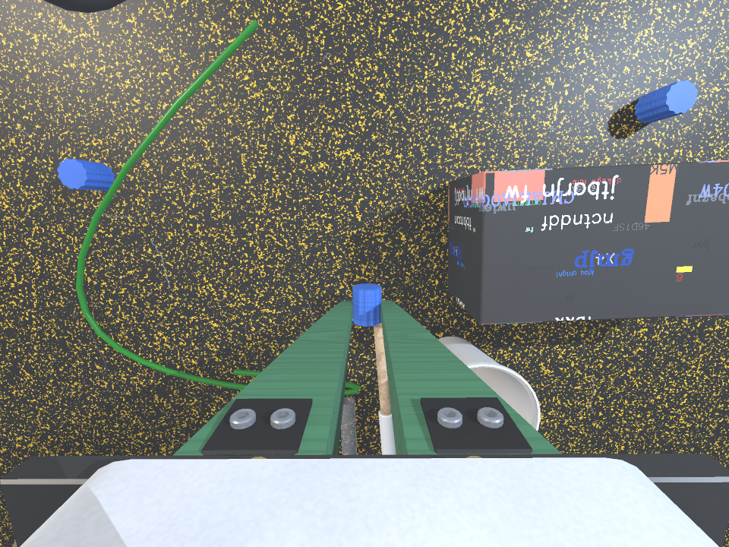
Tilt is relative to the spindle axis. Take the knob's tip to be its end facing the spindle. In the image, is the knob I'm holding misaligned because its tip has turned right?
No
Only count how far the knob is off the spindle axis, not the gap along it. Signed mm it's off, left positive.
6.5 mm
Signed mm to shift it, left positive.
-6.5 mm
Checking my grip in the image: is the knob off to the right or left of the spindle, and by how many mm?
Left, 6.5 mm
